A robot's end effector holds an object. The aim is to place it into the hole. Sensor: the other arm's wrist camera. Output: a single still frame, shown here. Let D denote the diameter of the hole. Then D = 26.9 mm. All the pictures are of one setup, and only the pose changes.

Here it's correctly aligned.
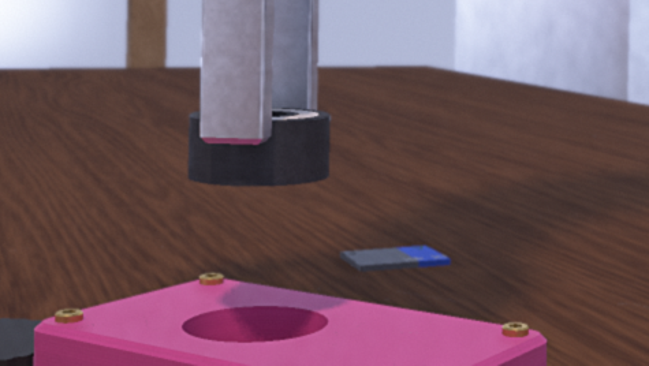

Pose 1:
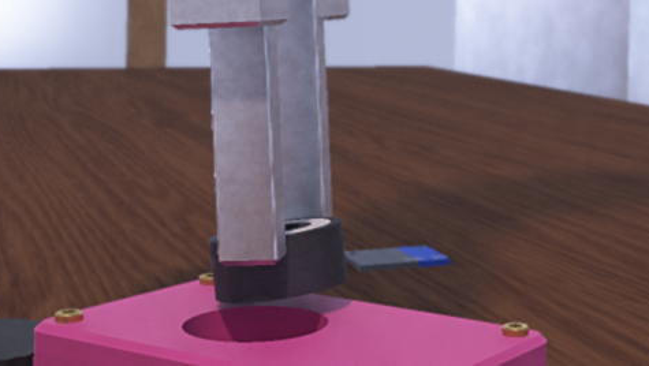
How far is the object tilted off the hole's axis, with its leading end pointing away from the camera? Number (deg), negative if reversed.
-3
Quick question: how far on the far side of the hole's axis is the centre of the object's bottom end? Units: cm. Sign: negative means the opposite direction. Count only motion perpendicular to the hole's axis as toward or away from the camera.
1.27
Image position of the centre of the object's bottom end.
[282, 287]
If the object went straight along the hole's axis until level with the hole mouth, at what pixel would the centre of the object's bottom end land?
[282, 306]
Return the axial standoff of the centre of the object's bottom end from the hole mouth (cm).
0.37

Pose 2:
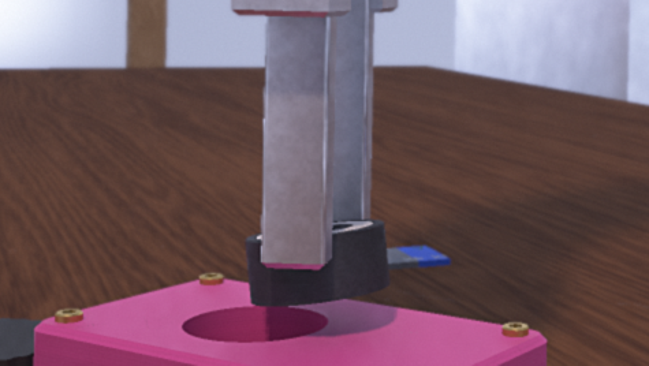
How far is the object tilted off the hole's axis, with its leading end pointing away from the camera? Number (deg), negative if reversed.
-5
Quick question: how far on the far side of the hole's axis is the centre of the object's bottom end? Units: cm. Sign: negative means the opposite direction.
-0.31
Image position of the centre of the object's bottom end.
[321, 292]
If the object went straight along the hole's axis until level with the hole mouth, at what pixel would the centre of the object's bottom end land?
[320, 325]
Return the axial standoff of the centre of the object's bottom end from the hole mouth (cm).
0.62

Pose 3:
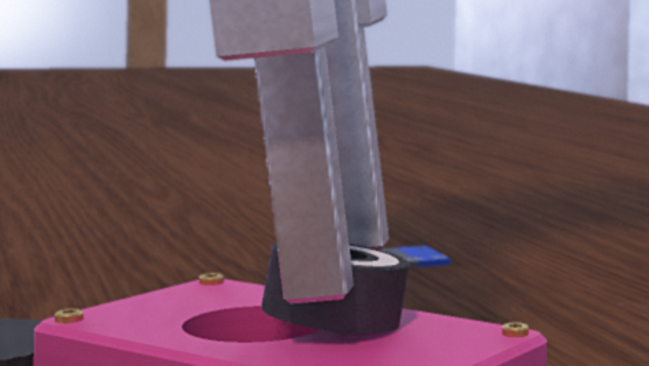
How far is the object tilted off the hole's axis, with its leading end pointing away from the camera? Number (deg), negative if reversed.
-2
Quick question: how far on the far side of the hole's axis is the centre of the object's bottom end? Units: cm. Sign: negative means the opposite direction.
-0.45
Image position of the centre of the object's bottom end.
[330, 315]
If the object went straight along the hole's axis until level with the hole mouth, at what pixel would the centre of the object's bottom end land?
[330, 327]
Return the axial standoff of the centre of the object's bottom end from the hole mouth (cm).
0.21
